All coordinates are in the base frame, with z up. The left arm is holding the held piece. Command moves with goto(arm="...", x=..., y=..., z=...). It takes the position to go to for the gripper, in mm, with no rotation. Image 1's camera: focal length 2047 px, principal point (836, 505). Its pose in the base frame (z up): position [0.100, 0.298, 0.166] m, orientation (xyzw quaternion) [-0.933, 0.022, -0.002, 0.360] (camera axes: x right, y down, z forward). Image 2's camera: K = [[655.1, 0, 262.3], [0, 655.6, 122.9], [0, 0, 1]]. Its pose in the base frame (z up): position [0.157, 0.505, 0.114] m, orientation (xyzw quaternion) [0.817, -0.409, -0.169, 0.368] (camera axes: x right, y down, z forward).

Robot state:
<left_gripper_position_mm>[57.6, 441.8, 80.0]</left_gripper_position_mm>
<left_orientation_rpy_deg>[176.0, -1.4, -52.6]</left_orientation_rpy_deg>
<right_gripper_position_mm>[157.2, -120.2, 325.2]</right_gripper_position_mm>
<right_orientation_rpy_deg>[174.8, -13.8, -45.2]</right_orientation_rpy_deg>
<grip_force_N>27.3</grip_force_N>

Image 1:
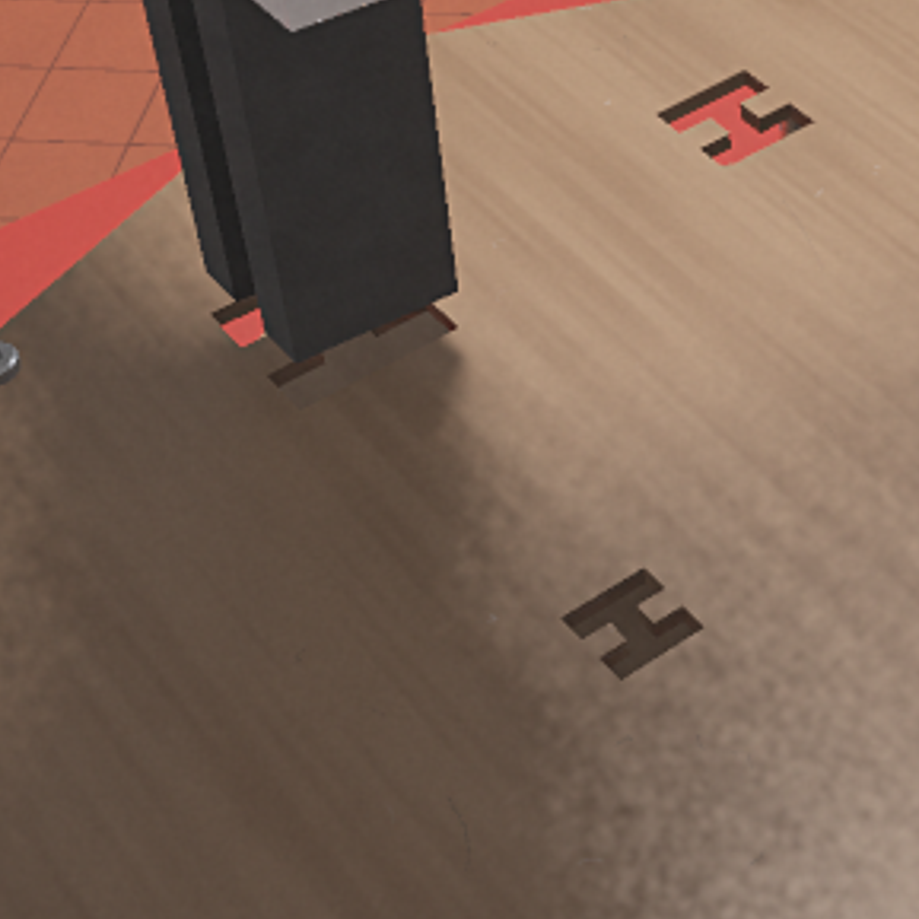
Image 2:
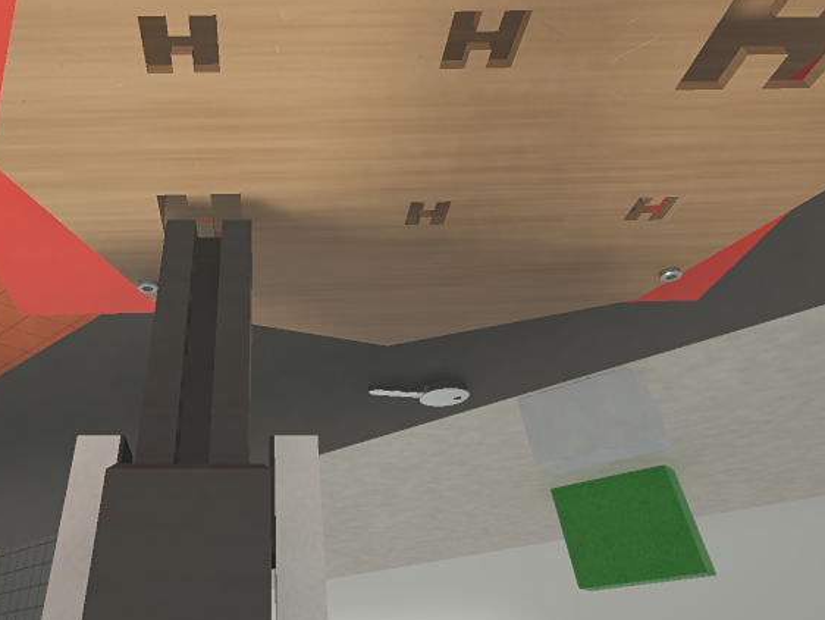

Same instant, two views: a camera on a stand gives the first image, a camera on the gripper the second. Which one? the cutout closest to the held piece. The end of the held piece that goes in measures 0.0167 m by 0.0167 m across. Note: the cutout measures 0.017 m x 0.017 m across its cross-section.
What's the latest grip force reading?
27.3 N
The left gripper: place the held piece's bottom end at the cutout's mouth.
goto(arm="left", x=56.3, y=443.7, z=73.5)
